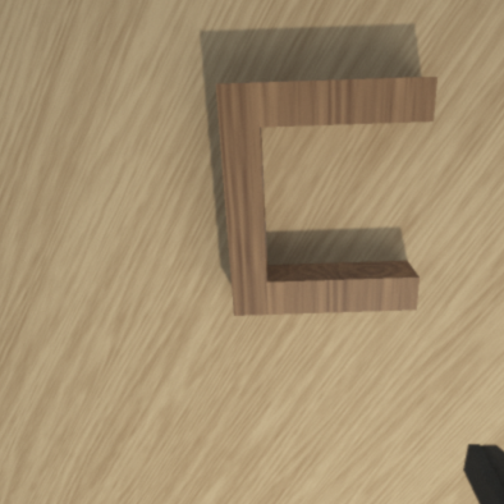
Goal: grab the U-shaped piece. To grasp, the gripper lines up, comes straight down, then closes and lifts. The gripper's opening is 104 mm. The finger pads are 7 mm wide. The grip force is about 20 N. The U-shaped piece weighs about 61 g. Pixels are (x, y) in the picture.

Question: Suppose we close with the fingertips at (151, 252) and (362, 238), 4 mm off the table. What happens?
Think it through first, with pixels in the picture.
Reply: Way in: clear.
The fingers overlap it by 21 mm from their tips.
Width at the pads: 16 mm
Once gripped, the pads press on it head-on.
Weight: about 61 g
Center of mass: (302, 202), 33 mm horizontally from the middle of where it's gripped
The pads can hold that.
Answer: It's held firmly, and lifts cleanly.
